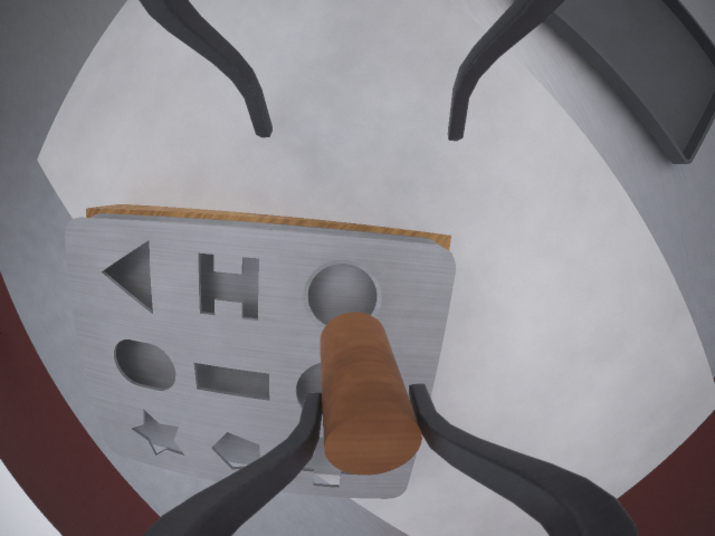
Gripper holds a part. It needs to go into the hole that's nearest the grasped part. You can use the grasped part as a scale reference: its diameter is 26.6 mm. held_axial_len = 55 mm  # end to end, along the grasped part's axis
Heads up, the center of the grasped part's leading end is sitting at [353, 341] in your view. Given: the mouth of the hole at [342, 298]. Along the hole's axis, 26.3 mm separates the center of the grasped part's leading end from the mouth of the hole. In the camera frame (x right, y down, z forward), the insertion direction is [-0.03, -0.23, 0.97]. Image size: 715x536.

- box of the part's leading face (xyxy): [319, 312, 386, 368]
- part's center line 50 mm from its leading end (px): [371, 434]
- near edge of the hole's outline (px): [342, 264]
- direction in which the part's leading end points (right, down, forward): [-0.11, -0.34, 0.93]
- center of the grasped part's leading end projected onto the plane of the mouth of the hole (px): [352, 317]

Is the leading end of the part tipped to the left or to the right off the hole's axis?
left

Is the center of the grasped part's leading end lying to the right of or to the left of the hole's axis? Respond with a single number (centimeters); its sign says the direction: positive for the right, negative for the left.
0.47

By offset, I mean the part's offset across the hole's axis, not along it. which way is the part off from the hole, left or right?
right

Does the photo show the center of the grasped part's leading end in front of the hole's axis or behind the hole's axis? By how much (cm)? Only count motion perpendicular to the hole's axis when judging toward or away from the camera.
behind, 0.93 cm

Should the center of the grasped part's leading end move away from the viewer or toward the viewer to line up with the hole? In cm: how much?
toward, 0.93 cm

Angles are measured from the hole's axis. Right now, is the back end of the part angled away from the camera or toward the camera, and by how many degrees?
Away from the camera, 7 degrees

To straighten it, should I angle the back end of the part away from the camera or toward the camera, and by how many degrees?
Toward the camera, 7 degrees
